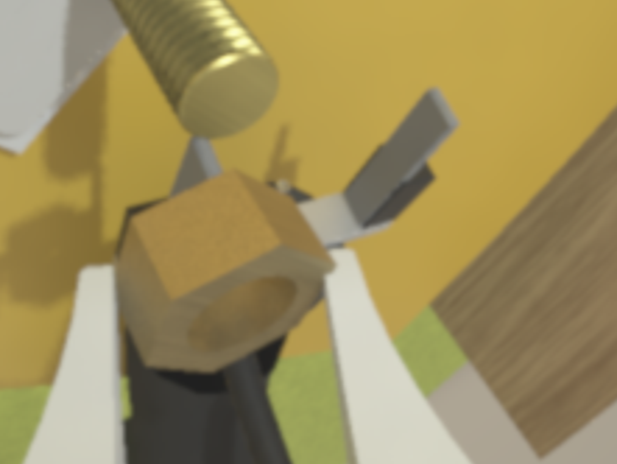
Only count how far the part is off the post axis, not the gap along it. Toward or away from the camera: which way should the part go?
Toward the camera

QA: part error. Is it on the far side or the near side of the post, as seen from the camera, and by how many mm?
Far side, 15 mm

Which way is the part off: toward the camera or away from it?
Away from the camera, 15 mm.

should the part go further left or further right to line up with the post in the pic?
further right

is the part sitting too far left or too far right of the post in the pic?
too far left
